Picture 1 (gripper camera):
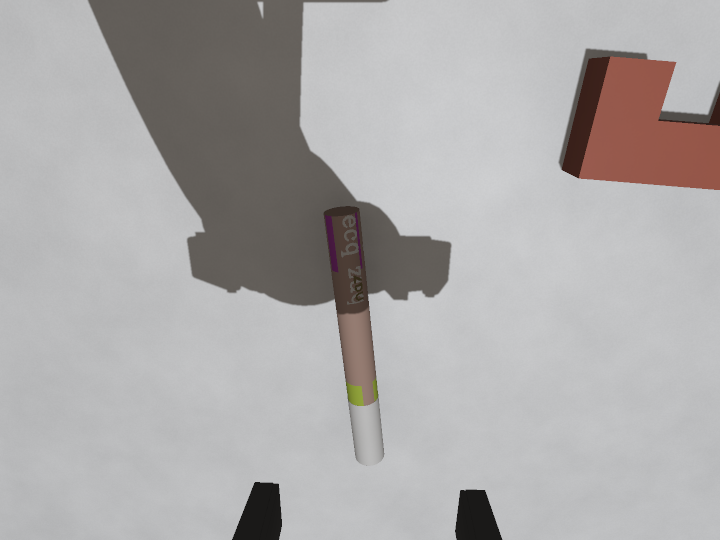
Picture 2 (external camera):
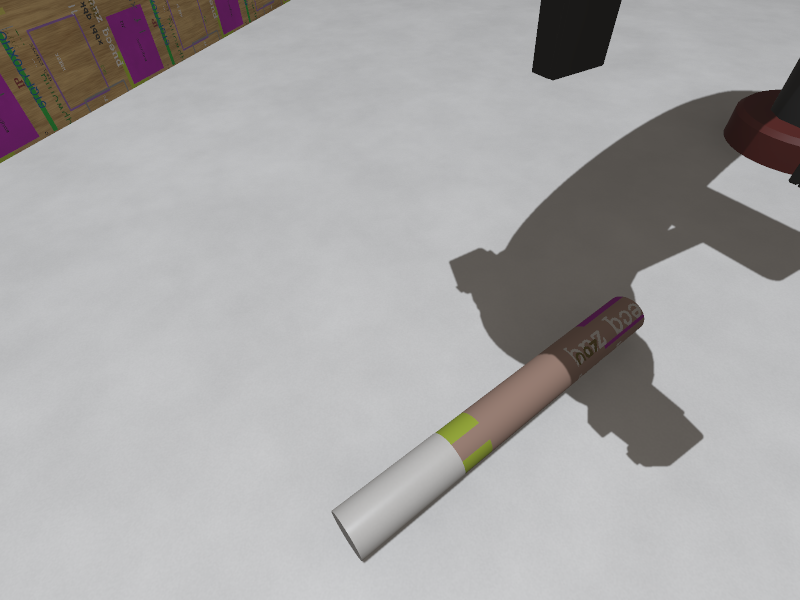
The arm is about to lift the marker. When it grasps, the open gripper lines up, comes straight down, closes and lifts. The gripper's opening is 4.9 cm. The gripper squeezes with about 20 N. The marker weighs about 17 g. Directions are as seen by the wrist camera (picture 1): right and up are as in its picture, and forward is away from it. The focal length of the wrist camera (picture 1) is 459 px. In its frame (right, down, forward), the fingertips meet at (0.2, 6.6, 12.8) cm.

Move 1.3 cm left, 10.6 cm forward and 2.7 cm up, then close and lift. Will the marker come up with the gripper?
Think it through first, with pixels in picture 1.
Open fingertips: (290, 344) and (386, 347)
Their height above the table: 0.4 cm
Way in: clear.
The fingers overlap it by 1.2 cm from their tips.
Width at the pads: 1.5 cm
Once gripped, the pads press on it head-on.
Weight: about 17 g
Center of mass: (357, 347), 0.2 cm horizontally from the middle of where it's gripped
The pads can hold that.
Answer: Yes.

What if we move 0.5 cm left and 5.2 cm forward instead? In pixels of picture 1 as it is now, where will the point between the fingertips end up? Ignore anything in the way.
(353, 438)

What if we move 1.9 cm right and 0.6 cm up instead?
(438, 484)

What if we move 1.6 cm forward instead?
(367, 480)

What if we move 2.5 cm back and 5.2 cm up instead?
(370, 330)

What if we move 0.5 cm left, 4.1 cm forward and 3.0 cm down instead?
(352, 531)

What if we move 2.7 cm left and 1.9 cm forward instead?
(283, 476)

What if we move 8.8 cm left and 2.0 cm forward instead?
(93, 474)
